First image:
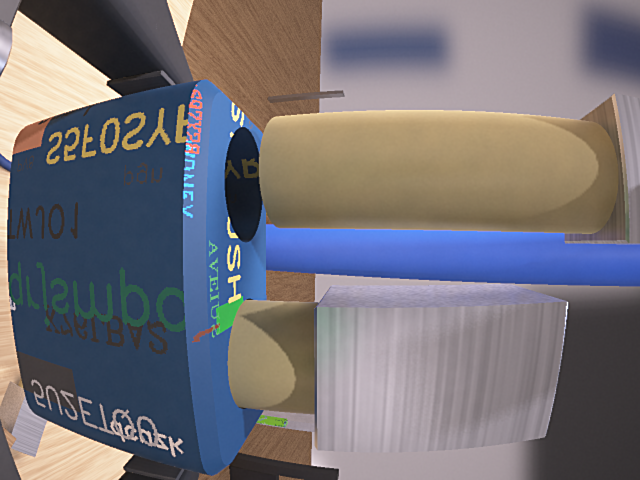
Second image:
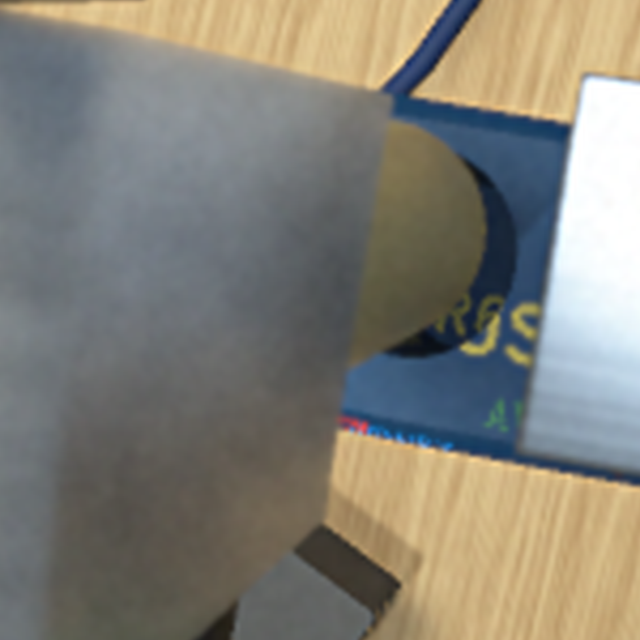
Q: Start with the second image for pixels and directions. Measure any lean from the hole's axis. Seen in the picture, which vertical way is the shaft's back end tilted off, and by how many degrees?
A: Down, 6°

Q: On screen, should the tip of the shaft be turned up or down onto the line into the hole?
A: down

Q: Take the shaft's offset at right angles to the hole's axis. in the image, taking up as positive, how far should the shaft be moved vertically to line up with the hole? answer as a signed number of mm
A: -1.9 mm

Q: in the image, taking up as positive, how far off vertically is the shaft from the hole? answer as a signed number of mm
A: +1.9 mm

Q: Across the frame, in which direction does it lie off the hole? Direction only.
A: left
